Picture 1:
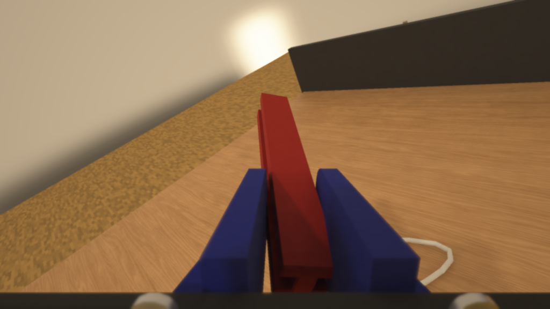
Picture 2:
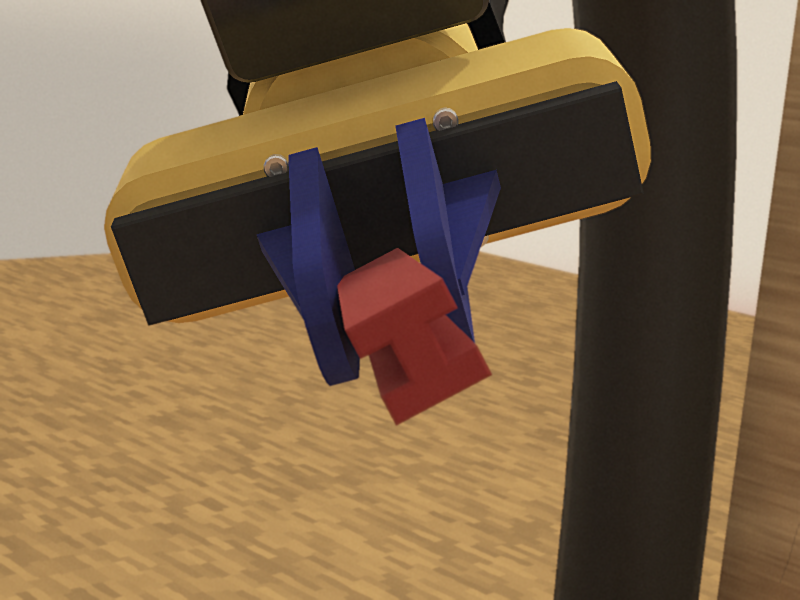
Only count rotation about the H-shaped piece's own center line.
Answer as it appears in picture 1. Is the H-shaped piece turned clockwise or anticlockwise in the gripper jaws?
Clockwise
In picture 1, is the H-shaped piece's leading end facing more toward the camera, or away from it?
Away
